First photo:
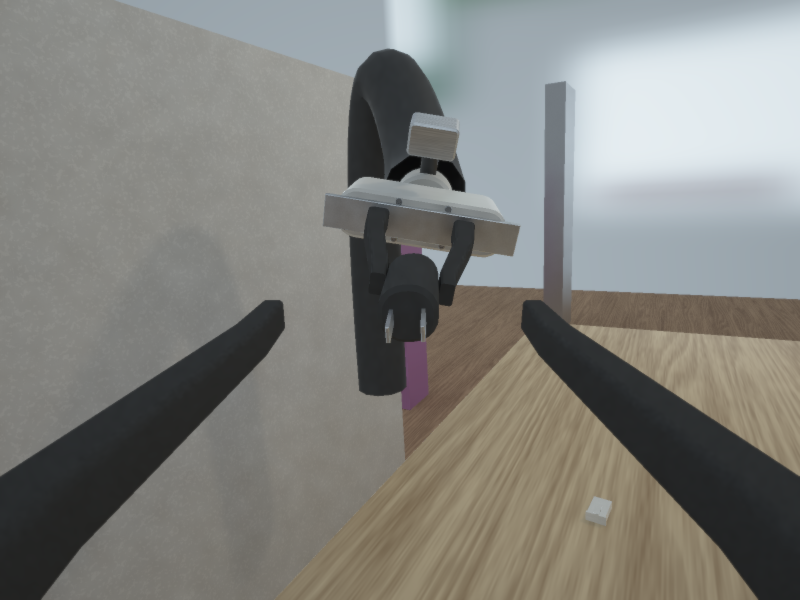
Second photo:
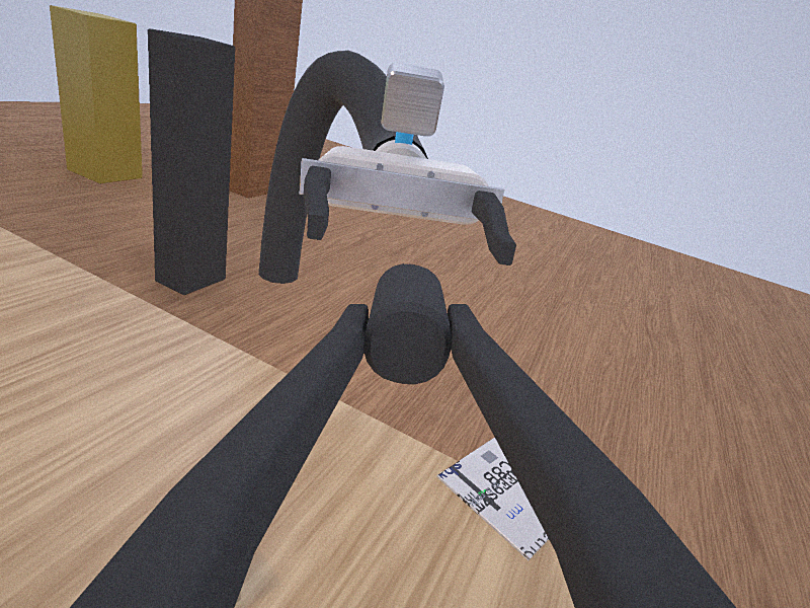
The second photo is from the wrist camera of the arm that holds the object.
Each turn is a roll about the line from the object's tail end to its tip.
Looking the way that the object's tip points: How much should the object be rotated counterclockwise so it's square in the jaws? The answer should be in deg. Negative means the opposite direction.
+12
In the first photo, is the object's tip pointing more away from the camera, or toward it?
toward
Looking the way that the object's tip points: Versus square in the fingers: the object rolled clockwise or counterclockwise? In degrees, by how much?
clockwise, 12°
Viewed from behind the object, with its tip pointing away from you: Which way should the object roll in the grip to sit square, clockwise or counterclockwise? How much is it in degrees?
counterclockwise, 12°
